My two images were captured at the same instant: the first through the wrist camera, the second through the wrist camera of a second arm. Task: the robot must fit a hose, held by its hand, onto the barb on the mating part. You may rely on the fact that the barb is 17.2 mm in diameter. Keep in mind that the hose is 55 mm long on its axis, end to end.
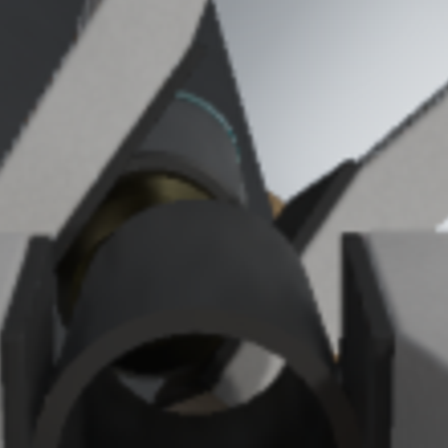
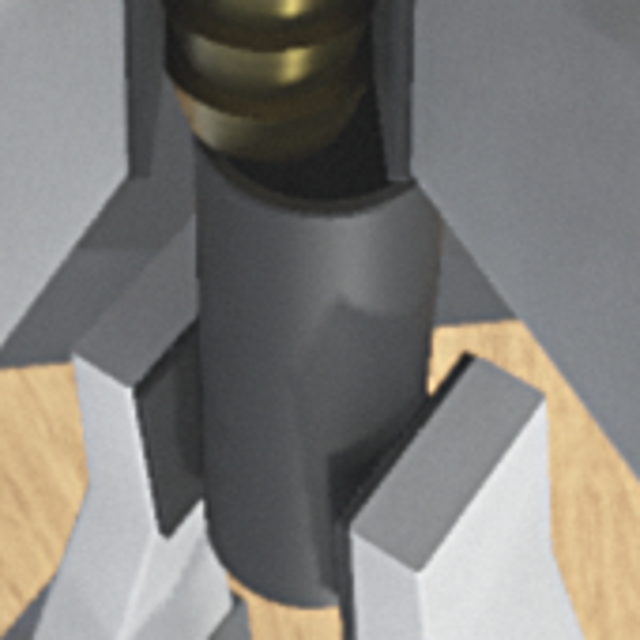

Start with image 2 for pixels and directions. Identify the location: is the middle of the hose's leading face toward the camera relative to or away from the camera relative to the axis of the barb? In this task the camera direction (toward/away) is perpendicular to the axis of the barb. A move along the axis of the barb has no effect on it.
Toward
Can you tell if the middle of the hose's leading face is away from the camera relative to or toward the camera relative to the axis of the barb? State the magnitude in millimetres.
Toward, 1.4 mm
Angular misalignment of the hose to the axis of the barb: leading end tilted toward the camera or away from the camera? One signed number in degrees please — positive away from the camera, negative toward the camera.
0
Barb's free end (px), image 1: (146, 300)
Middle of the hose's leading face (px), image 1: (196, 316)
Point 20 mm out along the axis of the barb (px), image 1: (140, 343)
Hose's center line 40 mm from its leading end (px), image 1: (197, 419)
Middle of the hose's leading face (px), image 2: (322, 118)
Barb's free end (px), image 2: (268, 101)
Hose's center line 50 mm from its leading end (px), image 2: (310, 486)
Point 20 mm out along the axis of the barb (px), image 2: (267, 266)
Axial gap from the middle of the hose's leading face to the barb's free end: 0.4 mm
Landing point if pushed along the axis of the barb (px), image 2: (322, 115)
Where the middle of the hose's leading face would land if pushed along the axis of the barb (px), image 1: (196, 315)
